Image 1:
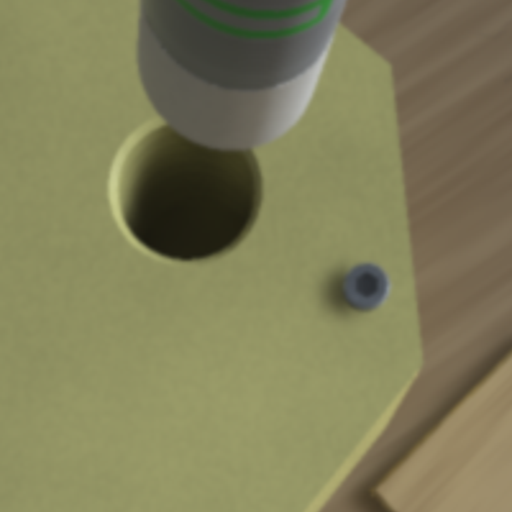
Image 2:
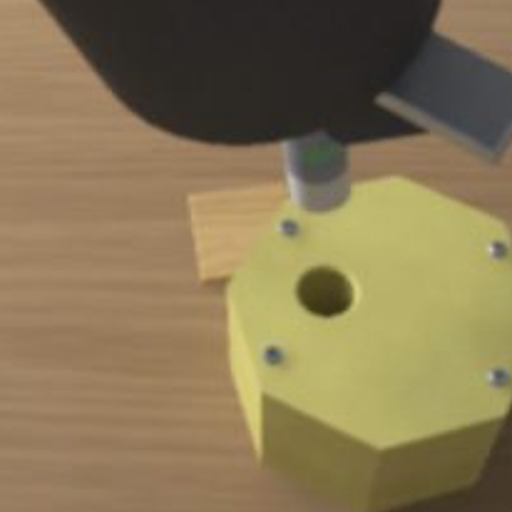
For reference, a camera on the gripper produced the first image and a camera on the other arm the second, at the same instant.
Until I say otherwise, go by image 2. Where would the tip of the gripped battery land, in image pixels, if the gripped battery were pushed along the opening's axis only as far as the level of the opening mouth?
(314, 275)

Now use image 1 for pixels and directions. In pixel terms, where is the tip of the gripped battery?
(227, 63)

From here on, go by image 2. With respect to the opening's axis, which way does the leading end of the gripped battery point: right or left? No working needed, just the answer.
right

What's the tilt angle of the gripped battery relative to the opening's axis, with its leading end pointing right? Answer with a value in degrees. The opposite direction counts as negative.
7

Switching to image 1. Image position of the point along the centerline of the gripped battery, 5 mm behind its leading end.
(233, 30)

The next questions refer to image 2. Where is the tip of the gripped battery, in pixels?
(321, 191)

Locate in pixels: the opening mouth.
(327, 291)

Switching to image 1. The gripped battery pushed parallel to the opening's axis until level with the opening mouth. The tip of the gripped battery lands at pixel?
(236, 210)

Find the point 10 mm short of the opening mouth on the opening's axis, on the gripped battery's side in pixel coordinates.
(179, 152)

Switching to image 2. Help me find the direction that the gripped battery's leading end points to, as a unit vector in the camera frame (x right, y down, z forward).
[0.10, 0.55, 0.83]

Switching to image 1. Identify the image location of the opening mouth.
(185, 188)

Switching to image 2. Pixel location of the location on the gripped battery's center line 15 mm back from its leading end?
(315, 146)

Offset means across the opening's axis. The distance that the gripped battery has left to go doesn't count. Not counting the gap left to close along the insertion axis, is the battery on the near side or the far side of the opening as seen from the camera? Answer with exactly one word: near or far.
far

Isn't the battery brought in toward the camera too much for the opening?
No

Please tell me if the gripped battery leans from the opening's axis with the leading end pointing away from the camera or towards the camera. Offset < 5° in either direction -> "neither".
neither

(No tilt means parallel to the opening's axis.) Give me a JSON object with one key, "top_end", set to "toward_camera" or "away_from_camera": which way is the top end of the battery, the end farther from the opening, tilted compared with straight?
{"top_end": "away_from_camera"}

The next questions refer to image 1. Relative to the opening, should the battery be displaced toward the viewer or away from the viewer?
Away from the viewer

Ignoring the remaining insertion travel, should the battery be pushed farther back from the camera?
Yes.
